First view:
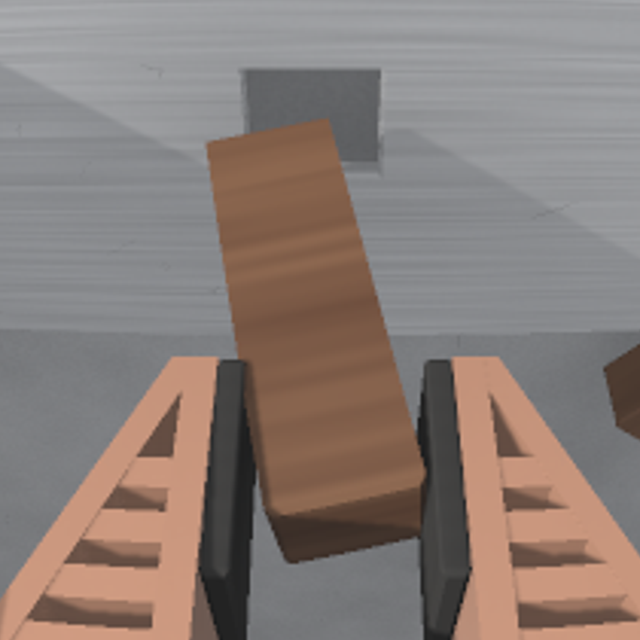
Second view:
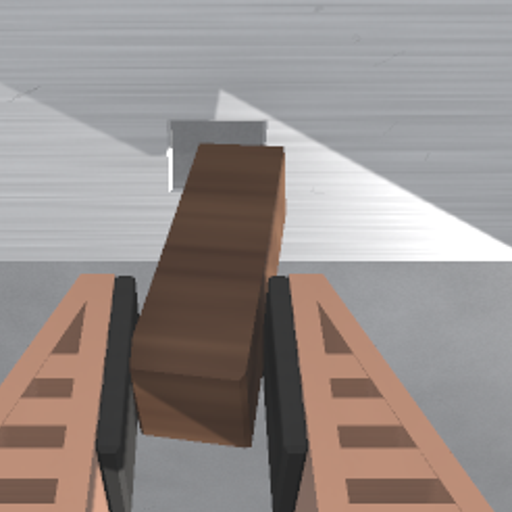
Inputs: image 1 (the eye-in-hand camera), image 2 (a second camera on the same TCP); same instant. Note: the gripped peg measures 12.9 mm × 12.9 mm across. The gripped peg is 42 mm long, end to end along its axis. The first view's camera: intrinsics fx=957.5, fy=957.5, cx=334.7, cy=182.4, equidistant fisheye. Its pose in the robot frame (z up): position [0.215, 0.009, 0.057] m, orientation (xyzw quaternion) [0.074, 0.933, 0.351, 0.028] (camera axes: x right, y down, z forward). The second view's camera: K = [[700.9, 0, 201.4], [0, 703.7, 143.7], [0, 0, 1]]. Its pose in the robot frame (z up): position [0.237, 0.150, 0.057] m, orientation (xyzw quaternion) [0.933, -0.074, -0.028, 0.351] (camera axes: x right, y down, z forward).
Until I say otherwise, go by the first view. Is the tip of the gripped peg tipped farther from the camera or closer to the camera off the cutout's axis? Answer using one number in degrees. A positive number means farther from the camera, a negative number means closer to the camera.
-6
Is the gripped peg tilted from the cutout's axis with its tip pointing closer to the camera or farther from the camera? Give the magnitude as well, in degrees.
closer, 6°
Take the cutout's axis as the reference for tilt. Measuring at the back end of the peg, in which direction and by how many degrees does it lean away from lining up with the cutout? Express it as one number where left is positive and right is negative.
-11°
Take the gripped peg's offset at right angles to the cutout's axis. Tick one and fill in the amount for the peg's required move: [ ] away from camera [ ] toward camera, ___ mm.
Toward camera, 2 mm
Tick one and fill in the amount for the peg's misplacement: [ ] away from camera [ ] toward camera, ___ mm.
Away from camera, 2 mm
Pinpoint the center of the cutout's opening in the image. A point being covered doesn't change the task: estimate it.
[314, 125]
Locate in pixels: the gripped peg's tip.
[274, 167]
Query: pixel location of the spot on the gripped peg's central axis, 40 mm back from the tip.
[348, 509]
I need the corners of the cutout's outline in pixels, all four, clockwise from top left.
[244, 72], [381, 71], [377, 175], [252, 175]
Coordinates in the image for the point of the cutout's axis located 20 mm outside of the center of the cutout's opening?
[310, 253]
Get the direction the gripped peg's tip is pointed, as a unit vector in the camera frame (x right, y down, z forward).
[-0.19, -0.72, 0.66]
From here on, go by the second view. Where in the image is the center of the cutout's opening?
[216, 157]
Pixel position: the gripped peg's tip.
[244, 176]
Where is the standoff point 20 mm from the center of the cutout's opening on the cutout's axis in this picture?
[218, 253]
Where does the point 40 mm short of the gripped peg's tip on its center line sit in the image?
[192, 395]
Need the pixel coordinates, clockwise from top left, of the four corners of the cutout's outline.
[170, 122], [264, 122], [258, 189], [172, 189]
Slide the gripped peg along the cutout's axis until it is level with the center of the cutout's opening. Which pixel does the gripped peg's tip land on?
[242, 152]
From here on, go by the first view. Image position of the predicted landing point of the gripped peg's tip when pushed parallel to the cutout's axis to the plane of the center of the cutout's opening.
[276, 134]
